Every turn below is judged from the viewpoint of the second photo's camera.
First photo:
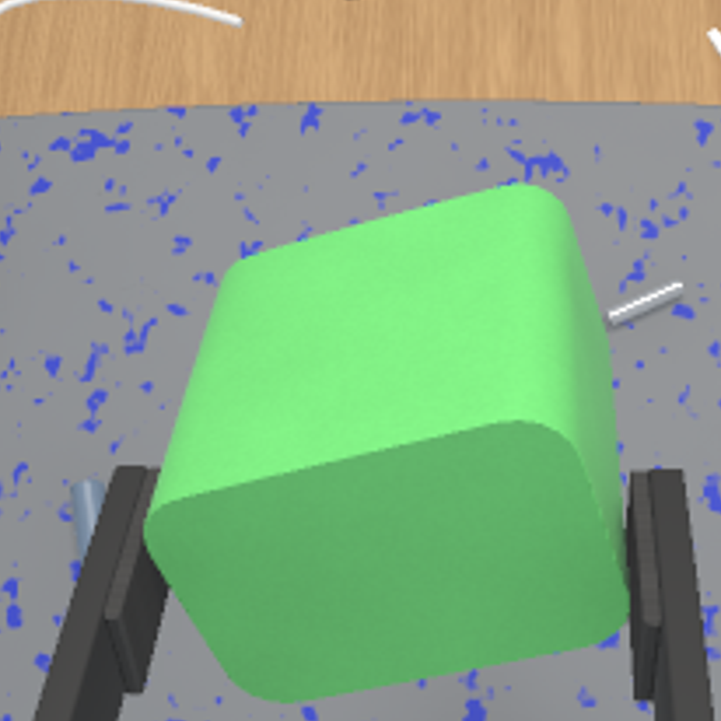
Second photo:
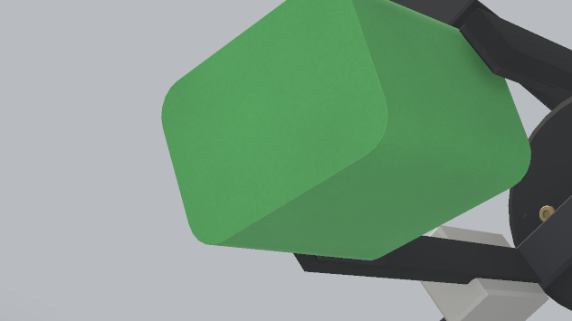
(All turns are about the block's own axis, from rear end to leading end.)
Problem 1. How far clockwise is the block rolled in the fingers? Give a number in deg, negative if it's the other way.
16.9
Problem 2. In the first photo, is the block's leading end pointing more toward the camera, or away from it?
Away
